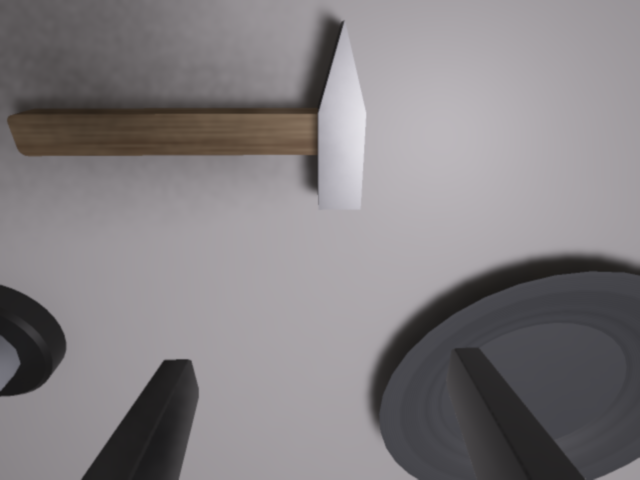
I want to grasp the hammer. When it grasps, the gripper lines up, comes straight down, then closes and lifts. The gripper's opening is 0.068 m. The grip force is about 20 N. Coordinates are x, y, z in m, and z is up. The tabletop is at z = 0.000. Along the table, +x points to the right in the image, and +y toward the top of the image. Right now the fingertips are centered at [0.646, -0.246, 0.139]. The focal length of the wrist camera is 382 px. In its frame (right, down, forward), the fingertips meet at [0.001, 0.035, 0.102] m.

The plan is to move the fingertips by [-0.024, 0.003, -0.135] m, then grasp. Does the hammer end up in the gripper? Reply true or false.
false

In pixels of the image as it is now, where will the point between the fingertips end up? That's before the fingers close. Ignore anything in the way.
[273, 185]

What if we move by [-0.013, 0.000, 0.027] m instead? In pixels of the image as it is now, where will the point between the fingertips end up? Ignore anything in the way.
[264, 472]

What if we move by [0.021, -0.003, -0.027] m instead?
[383, 313]

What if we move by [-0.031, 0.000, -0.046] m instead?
[234, 275]

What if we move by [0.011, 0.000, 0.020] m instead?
[375, 437]

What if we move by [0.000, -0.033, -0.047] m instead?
[318, 340]

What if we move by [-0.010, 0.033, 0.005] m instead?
[275, 278]

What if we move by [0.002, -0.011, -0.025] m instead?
[326, 335]

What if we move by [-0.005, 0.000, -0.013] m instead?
[304, 337]
